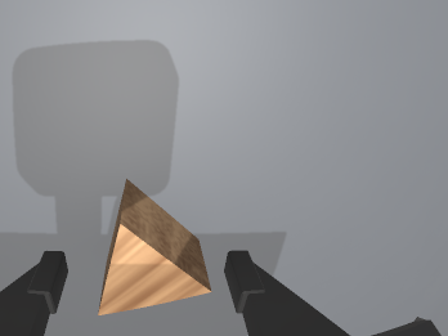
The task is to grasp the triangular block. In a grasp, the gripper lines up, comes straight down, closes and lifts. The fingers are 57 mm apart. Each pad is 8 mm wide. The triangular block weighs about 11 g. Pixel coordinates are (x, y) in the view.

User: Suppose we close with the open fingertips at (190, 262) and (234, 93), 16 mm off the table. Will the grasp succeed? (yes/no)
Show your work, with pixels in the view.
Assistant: Way in: a finger hits the triangular block at (180, 288).
Answer: no
